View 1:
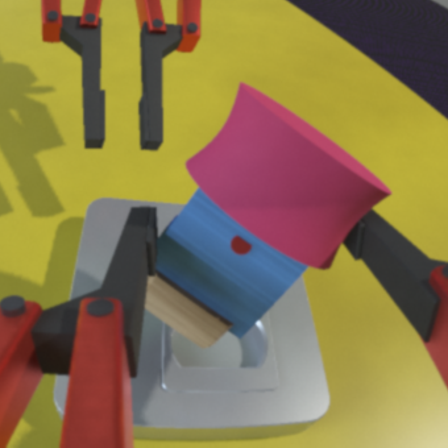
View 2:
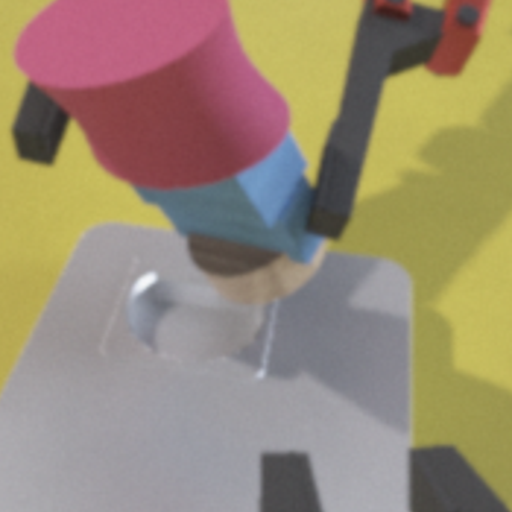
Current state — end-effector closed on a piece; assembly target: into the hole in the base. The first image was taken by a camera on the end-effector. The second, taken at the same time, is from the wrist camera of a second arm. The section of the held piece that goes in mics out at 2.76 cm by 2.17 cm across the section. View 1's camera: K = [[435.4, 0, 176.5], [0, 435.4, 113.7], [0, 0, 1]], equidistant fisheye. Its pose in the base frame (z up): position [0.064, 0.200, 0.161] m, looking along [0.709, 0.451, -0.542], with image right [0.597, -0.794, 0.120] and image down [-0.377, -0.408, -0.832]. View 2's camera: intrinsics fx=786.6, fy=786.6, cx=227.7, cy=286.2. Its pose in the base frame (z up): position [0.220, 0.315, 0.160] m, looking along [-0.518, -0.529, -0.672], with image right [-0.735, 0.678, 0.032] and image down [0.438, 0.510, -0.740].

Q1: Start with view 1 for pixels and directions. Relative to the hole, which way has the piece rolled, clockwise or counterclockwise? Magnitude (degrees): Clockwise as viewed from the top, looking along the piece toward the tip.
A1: clockwise, 25°
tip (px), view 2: (268, 252)
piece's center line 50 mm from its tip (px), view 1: (289, 176)
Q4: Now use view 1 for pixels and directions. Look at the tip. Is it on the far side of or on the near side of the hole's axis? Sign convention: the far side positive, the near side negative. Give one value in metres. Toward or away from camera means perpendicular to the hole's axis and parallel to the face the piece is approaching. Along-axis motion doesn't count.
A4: -0.0058
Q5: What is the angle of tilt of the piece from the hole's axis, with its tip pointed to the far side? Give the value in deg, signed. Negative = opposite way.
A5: -22
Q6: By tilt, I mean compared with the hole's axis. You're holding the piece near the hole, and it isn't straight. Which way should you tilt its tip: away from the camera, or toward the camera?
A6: away
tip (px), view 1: (177, 312)
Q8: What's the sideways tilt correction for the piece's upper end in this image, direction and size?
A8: Left, 20°
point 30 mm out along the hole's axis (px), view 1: (240, 290)
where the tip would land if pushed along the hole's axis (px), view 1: (170, 341)
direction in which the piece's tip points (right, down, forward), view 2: [0.44, 0.55, 0.71]
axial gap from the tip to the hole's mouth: 0.0189 m
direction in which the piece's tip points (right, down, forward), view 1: [-0.53, 0.81, 0.25]
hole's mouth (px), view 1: (219, 340)
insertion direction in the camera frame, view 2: [-0.03, 0.74, 0.67]
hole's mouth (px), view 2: (195, 309)
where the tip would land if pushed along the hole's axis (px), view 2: (263, 316)
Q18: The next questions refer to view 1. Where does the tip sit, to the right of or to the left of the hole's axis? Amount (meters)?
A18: left, 0.0144 m
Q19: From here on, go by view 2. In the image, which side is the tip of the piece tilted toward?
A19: Right
